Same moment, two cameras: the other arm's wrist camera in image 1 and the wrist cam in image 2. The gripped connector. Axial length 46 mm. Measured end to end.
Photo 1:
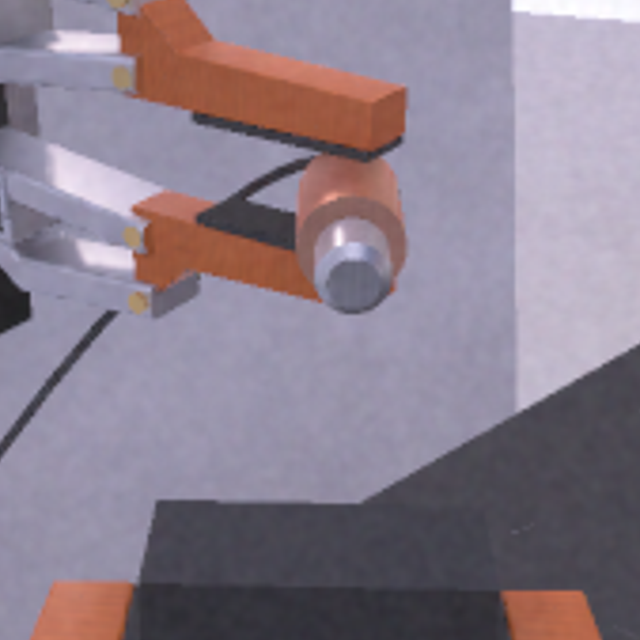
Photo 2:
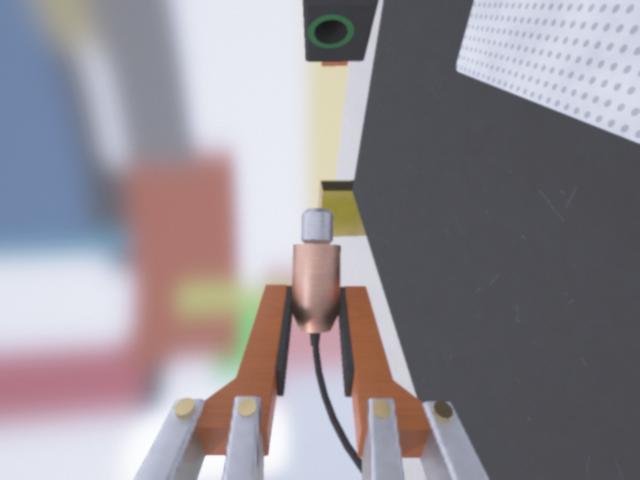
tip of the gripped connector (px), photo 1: (353, 284)
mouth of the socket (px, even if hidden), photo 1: (295, 572)
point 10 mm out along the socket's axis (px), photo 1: (297, 521)
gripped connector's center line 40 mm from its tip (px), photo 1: (348, 192)
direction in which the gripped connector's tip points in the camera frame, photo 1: [-0.01, 0.52, -0.85]
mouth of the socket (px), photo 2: (330, 32)
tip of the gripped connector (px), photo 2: (317, 209)
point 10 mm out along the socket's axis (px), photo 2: (331, 57)
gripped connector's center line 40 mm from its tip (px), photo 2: (315, 312)
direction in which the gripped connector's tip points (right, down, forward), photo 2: [0.02, -1.00, 0.07]
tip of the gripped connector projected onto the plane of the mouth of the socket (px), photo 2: (313, 46)
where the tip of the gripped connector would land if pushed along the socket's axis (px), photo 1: (366, 524)
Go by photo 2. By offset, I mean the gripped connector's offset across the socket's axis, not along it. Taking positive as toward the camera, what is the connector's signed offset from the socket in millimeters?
-7.2 mm
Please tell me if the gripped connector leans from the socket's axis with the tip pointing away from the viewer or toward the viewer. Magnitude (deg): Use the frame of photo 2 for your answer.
away, 0.6°
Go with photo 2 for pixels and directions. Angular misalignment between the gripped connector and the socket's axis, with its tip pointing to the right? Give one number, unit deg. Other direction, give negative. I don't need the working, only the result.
2.5
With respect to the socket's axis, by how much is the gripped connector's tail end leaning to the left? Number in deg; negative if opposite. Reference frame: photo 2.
2.5
